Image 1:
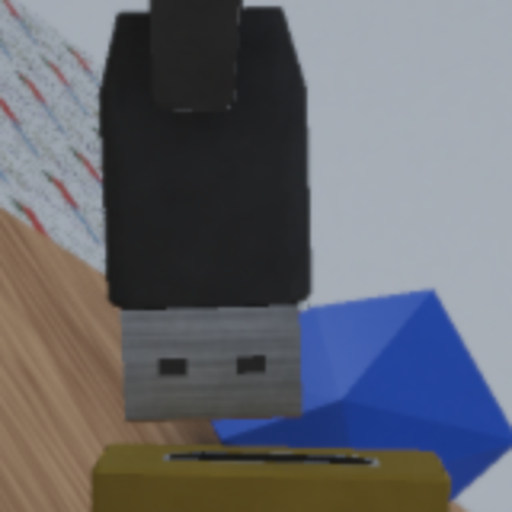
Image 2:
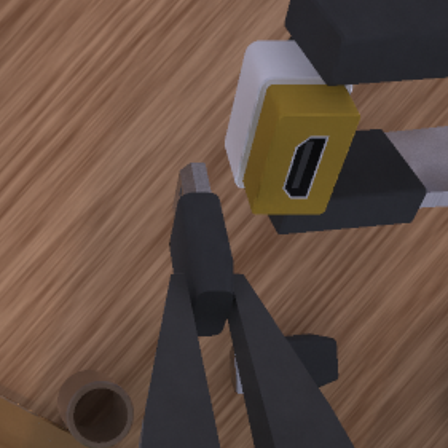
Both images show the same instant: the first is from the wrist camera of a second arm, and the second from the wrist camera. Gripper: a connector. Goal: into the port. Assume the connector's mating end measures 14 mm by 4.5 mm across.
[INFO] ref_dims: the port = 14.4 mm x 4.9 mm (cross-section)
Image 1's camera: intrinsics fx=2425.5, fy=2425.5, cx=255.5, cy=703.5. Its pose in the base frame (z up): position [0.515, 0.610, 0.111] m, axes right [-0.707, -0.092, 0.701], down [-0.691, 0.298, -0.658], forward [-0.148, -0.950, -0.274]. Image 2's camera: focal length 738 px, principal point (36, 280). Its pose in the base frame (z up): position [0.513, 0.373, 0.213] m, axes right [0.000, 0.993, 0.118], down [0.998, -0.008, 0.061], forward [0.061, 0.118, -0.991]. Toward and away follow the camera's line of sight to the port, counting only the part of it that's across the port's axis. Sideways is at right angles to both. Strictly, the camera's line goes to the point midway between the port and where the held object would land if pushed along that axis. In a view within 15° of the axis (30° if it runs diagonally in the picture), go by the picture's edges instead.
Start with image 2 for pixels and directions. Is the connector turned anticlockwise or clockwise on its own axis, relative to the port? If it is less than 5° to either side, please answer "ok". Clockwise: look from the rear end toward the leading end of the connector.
ok
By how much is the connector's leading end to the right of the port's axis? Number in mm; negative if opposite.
-22
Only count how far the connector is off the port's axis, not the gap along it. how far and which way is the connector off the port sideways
22 mm left
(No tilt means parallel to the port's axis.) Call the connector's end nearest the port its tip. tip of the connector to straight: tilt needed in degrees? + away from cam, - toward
+3°
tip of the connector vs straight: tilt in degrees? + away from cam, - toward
-3°
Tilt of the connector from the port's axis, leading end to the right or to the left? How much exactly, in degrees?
1° right
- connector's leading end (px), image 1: (214, 417)
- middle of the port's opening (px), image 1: (271, 458)
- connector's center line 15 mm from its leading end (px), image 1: (207, 226)
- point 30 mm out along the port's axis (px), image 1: (282, 19)
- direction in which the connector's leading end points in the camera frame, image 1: [0.03, 0.98, 0.21]
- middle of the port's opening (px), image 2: (303, 168)
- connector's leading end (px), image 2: (187, 188)
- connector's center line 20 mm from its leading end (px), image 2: (201, 264)
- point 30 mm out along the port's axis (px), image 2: (347, 282)
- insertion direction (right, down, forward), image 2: [0.00, -0.73, 0.68]
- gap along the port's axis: 1 mm
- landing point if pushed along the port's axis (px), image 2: (186, 186)
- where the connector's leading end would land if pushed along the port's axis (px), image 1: (214, 424)
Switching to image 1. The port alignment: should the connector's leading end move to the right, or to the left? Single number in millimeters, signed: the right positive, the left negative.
+4
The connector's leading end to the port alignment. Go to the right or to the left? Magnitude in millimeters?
4 mm right
